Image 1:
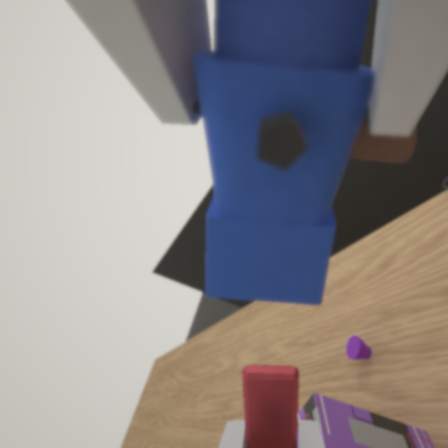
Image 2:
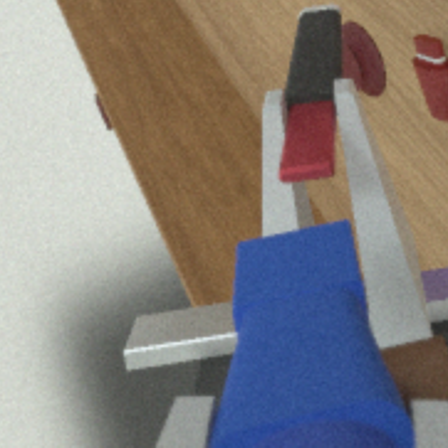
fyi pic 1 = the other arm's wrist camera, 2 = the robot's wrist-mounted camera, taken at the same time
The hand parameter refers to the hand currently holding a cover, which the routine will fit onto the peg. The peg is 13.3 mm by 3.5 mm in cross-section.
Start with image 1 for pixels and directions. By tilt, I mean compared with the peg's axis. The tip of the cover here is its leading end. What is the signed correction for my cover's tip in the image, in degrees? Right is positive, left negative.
5.2°
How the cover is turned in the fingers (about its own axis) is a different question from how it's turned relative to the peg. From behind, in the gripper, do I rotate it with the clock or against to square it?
with
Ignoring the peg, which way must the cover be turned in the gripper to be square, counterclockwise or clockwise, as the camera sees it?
It must be turned clockwise in the gripper.
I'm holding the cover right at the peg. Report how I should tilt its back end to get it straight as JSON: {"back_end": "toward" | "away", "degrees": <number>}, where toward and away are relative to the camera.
{"back_end": "away", "degrees": 2.2}
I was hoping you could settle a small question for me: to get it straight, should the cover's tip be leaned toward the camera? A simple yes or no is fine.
Yes
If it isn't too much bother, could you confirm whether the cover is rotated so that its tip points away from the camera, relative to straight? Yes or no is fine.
Yes
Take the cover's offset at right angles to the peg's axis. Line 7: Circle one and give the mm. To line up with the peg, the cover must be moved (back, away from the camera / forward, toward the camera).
Back, away from the camera, 1.9 mm
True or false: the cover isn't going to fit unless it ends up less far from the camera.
False
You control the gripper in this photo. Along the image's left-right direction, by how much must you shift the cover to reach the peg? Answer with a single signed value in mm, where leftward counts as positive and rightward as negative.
-0.8 mm
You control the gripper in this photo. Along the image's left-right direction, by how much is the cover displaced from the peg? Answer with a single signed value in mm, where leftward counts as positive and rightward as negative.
+0.8 mm
